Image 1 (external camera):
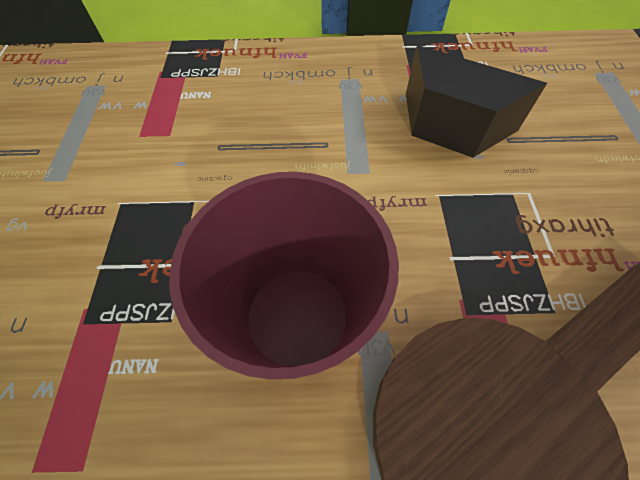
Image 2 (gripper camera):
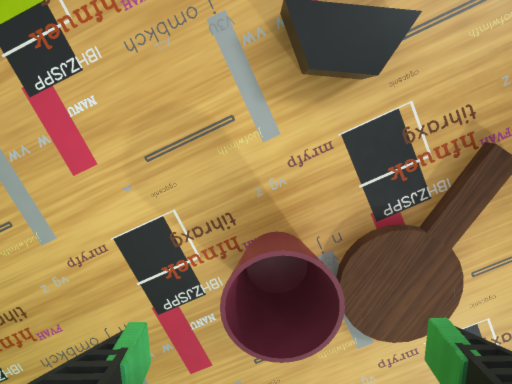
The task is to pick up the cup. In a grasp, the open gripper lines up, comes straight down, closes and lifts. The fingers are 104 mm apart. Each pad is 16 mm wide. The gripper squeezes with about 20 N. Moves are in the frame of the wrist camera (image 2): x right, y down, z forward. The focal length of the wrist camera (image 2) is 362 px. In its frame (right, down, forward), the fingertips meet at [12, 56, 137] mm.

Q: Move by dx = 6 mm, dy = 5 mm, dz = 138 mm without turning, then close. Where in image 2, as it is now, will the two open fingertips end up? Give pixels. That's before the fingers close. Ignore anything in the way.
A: [211, 273] and [348, 271]

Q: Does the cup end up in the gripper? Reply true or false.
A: true

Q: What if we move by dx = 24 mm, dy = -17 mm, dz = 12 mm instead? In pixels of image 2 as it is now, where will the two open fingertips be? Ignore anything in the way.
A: [216, 288] and [470, 284]

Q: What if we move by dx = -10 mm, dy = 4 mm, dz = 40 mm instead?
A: [152, 317] and [366, 314]

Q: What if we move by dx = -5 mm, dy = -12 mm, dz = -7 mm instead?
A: [129, 317] and [421, 313]

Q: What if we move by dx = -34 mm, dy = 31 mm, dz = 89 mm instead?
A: [137, 333] and [303, 331]

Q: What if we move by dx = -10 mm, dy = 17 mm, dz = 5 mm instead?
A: [128, 380] and [394, 377]

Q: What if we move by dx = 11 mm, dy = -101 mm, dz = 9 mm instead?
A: [183, 82] and [441, 78]
